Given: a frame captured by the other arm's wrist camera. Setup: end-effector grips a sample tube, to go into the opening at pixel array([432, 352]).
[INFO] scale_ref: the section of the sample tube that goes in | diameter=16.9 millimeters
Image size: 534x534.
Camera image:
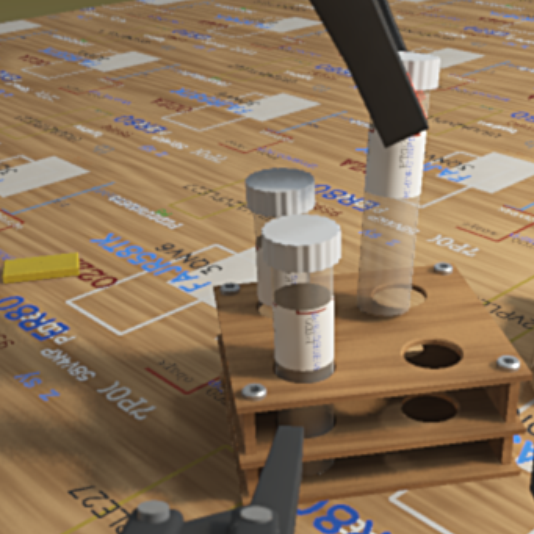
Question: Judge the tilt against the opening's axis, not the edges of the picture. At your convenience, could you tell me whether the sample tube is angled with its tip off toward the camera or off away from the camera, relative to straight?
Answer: Toward
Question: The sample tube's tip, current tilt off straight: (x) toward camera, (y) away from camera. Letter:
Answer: x
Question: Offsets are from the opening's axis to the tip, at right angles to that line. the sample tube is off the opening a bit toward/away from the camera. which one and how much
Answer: away, 24.7 mm
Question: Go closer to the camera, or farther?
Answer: Closer.
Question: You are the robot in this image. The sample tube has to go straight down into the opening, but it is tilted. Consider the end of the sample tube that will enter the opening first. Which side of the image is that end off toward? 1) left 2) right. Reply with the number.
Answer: 1
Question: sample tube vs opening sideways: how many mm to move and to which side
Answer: 15.8 mm, right
